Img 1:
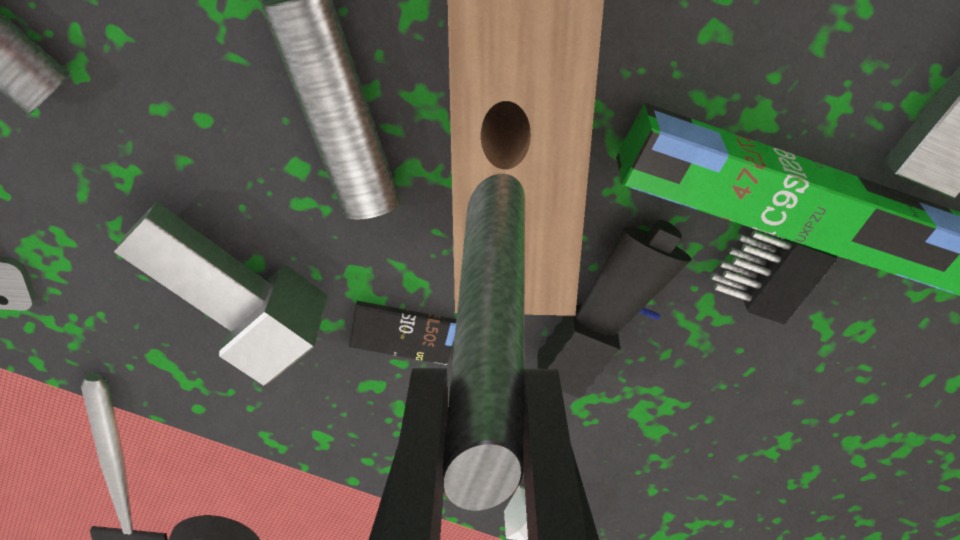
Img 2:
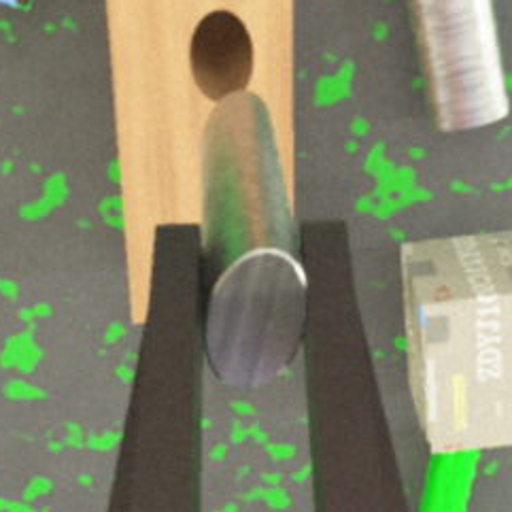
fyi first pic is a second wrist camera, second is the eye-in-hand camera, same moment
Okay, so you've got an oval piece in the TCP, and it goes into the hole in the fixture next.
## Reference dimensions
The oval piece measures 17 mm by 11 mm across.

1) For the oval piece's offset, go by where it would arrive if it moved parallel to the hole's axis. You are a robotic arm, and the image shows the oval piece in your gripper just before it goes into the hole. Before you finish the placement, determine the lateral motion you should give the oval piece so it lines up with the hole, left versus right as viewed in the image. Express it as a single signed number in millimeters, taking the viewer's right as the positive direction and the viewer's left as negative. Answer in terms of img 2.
-2 mm

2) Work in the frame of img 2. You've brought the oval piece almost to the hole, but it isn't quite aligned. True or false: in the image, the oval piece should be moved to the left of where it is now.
True

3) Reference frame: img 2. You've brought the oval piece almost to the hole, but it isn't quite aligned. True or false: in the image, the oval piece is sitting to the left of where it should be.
False

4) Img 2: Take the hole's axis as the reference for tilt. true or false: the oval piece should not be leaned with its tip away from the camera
true

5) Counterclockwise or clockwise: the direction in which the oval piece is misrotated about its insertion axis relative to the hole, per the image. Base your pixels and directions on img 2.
clockwise

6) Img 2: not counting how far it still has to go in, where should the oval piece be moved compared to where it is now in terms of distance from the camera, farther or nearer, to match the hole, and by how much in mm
nearer, 2 mm

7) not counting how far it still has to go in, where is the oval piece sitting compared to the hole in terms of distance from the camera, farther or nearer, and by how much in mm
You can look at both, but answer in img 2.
farther, 2 mm

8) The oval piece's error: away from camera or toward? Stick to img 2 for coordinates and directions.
Away from the camera.

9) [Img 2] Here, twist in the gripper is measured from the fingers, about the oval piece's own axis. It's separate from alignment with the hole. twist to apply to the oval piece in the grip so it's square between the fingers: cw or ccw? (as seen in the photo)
ccw

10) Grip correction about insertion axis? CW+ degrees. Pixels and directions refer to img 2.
-14°
